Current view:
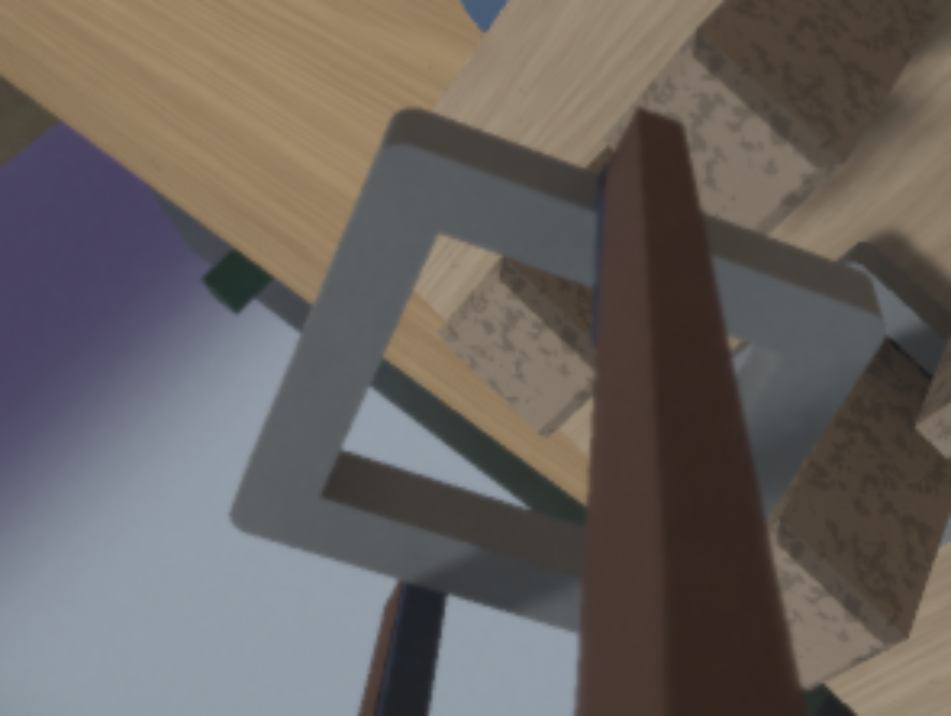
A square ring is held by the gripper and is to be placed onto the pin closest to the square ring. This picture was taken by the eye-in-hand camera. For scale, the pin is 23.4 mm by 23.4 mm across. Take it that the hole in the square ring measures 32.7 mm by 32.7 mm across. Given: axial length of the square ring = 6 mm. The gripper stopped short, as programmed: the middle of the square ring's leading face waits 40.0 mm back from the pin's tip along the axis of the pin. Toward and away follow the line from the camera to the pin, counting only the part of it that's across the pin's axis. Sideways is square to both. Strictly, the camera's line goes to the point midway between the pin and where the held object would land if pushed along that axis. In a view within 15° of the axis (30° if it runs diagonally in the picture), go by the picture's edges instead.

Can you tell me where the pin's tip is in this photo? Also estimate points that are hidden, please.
(710, 158)
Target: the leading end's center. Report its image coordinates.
(549, 380)
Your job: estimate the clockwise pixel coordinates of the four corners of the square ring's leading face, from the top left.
(398, 97), (882, 276), (670, 608), (242, 475)
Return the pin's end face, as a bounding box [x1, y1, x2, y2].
[613, 57, 817, 253]
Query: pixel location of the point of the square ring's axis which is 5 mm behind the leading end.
(546, 418)
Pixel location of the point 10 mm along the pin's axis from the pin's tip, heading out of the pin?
(675, 202)
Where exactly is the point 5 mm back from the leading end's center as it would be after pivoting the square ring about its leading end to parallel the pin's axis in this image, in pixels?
(521, 414)
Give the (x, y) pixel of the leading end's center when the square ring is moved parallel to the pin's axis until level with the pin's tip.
(715, 168)
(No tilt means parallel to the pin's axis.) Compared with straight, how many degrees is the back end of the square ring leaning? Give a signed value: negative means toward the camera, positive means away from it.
-16°
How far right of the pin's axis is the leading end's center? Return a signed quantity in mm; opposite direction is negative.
+1.2
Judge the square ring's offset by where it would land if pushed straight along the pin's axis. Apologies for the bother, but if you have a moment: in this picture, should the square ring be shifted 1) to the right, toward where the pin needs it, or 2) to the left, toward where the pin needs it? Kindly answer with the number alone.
2
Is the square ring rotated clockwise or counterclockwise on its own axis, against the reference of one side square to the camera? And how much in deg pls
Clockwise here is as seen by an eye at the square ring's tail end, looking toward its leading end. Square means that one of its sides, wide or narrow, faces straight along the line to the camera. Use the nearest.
clockwise, 19 degrees
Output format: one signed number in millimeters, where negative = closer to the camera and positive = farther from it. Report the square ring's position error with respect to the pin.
0.8
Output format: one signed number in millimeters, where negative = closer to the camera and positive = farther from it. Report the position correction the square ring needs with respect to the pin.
-0.8
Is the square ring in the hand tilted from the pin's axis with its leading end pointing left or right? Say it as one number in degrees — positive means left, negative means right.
+23
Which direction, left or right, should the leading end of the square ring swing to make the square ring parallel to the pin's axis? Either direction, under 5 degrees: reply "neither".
right
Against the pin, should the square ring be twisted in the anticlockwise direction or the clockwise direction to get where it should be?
clockwise
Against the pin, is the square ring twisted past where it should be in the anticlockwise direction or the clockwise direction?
anticlockwise
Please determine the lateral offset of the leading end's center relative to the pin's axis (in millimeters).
1.4 mm
